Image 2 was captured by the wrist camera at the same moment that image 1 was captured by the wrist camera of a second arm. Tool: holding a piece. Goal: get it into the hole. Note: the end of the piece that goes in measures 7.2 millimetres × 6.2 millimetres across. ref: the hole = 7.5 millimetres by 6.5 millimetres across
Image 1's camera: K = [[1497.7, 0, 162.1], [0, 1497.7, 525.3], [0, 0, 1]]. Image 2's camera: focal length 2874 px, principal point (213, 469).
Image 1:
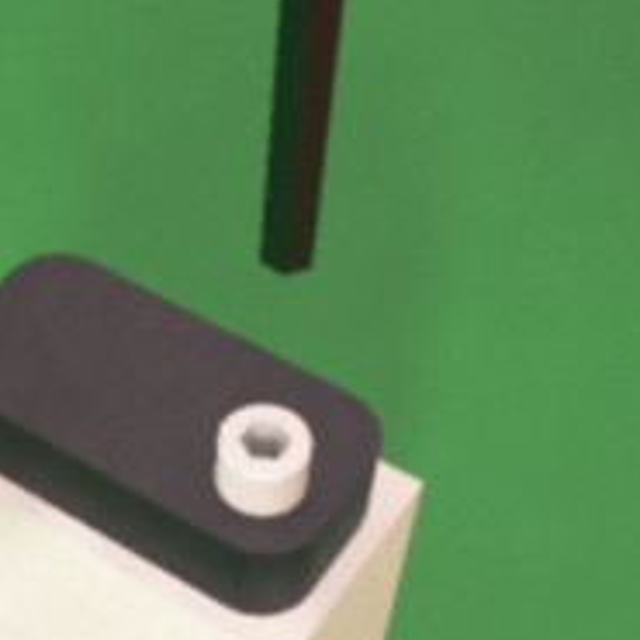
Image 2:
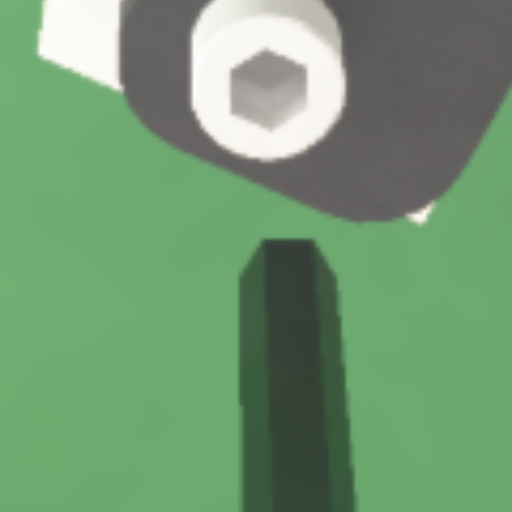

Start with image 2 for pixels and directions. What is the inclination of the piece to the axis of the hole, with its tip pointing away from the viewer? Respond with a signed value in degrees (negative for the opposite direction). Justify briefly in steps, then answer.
If it were straight, the piece would be seen about 26° from end-on
It's seen about 26° from end-on
Its back end leans 26 - 26 = 0°
So: 0
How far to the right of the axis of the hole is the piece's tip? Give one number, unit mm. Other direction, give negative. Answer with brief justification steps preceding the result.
Tip at (287, 275), hole at (268, 90)
Gap along the axis ≈ 33.8 mm
Pushed straight in, it lands at (278, 94)
Its miss has a component of 9.8 px to the right
Scale that way ≈ 12.14 px/mm
Offset = 9.8 / 12.14 = 0.8 mm
So: 0.8
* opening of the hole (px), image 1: (265, 439)
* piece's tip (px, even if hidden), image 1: (286, 257)
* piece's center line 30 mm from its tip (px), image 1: (308, 43)
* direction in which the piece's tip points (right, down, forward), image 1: [0.00, 0.57, 0.82]
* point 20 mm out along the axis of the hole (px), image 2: (272, 191)
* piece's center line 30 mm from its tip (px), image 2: (297, 484)
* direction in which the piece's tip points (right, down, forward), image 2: [0.00, -0.50, 0.87]
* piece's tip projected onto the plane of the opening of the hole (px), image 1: (269, 435)
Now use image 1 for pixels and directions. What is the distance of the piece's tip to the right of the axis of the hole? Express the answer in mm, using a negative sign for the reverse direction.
0.4
